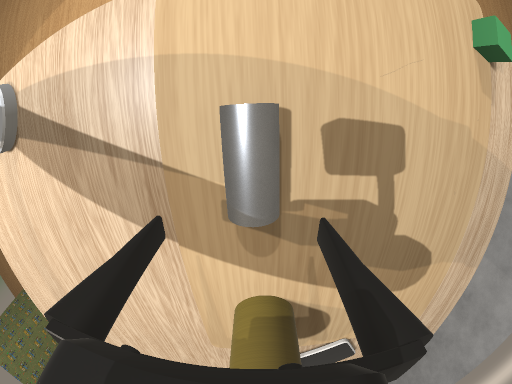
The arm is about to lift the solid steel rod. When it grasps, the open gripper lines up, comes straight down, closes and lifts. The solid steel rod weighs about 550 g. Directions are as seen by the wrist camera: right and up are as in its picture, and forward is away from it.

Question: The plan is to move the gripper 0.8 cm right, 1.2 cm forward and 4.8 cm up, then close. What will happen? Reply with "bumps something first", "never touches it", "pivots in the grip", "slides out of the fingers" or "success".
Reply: success
